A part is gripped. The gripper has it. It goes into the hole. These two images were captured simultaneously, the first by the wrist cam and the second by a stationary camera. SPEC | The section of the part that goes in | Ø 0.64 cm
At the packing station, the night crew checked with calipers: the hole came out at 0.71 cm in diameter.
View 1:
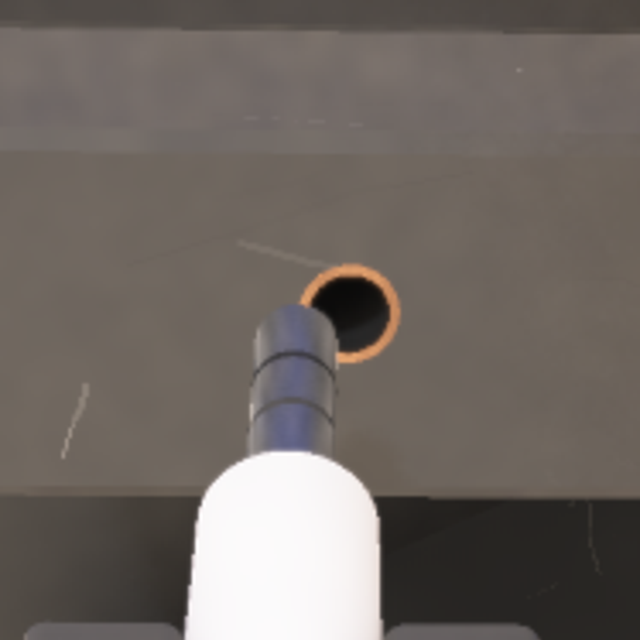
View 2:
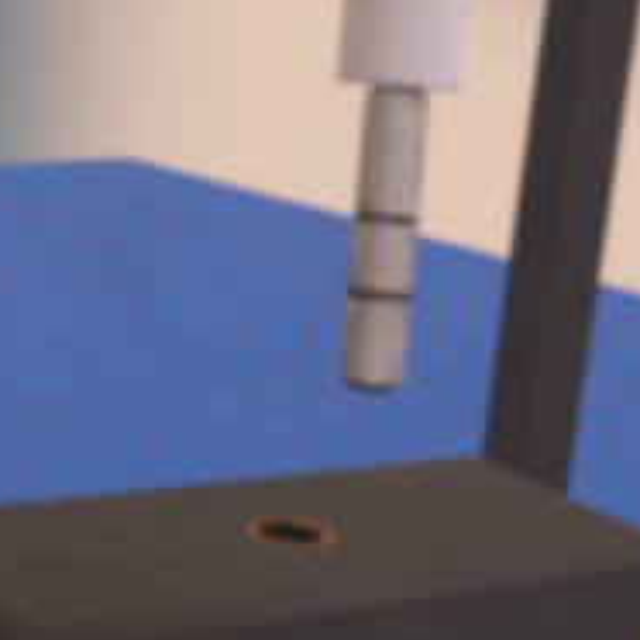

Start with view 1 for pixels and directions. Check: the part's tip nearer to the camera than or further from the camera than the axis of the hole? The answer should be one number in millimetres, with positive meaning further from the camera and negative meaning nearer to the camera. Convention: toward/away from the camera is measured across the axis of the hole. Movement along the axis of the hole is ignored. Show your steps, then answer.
View 1: tip at (296, 336), hole at (349, 314)
View 2: tip at (370, 390), hole at (290, 532)
Let g be the gap along the axis, d the offset away from view 1's camera, and s the offset to the right in view 1
s ≈ -4.6 mm
In view 1 it looks 0.7 mm out along the axis: 0.31 g + 0.95 d + 0.04 s = 0.7
In view 2 it looks 14.9 mm out along the axis: 0.95 g + 0.18 d - 0.25 s = 14.9
Solving: g = 15.2 mm, d = -4.0 mm
Answer: -4.0
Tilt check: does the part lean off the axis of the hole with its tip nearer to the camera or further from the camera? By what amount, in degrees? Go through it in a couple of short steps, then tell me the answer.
If it were straight, the part would be seen about 19° from end-on
It's seen about 26° from end-on
Its back end leans 26 - 19 = 7° further from the camera, so its tip points nearer to the camera
Answer: 7° nearer
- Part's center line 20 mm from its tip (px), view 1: (290, 459)
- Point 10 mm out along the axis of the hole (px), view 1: (358, 351)
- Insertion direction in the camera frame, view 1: [-0.03, -0.42, 0.91]
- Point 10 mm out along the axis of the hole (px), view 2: (302, 436)
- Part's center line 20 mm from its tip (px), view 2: (388, 187)
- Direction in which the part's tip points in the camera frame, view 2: [-0.08, 1.00, 0.05]
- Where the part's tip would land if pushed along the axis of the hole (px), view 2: (351, 537)
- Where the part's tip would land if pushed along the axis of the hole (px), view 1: (286, 279)
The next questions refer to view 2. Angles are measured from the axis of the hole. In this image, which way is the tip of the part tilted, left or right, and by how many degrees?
Right, 2 degrees
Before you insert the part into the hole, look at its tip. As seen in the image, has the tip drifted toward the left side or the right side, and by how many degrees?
The right side, 2 degrees
